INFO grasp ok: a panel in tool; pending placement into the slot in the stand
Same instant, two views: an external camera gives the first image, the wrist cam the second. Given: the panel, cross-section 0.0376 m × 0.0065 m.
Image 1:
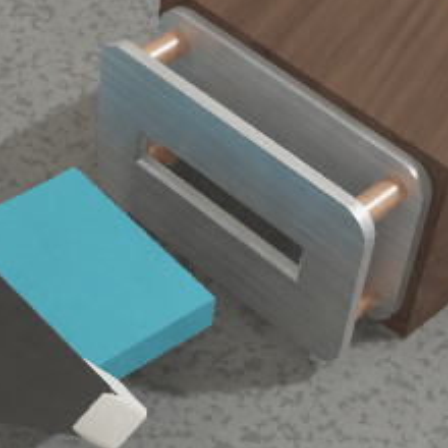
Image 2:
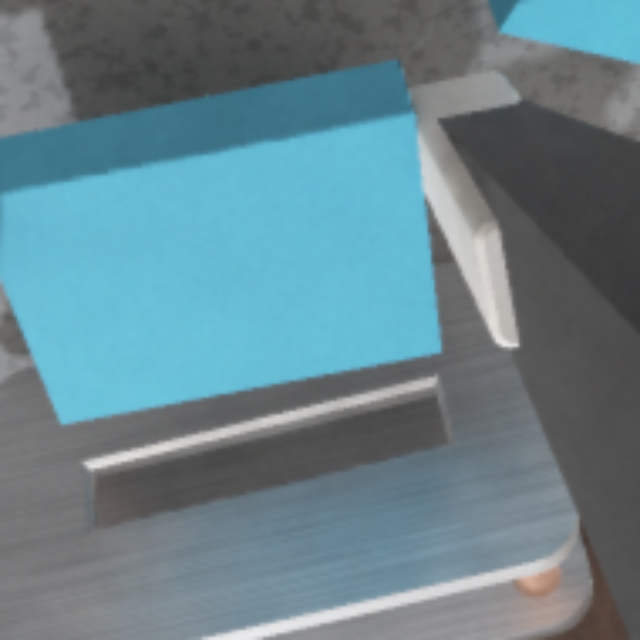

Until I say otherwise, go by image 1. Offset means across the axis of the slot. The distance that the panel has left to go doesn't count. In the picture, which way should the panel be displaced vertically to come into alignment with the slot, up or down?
Down
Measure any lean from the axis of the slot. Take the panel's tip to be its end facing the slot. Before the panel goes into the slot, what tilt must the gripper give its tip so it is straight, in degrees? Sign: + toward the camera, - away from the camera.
-3°
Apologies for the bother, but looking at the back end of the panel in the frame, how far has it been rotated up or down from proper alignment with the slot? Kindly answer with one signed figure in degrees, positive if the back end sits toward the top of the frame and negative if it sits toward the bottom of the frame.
+4°
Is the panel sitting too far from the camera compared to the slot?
Yes
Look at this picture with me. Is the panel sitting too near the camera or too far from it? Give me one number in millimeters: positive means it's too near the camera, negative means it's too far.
-2 mm
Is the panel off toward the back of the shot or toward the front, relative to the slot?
Toward the back
